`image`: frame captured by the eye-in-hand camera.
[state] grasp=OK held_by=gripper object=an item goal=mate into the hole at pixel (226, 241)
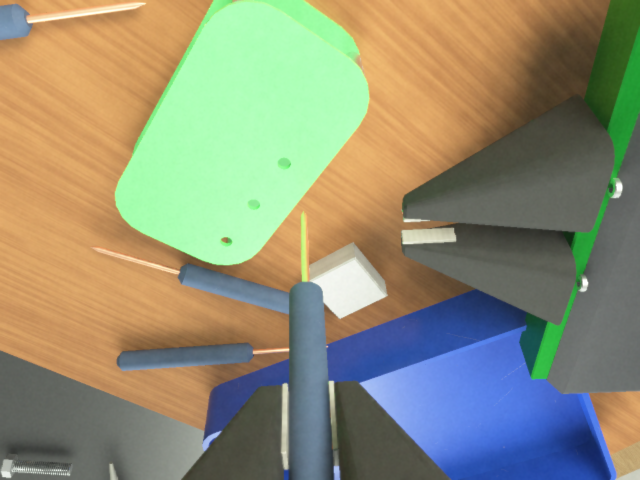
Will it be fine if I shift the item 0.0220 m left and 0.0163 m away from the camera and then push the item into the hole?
Yes. It's already straight, so go ahead.
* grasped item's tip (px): (303,211)
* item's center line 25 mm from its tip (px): (305,270)
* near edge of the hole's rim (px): (226,236)
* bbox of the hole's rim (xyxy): [220, 236, 232, 246]
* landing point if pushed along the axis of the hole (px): (303,203)
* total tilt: 0°
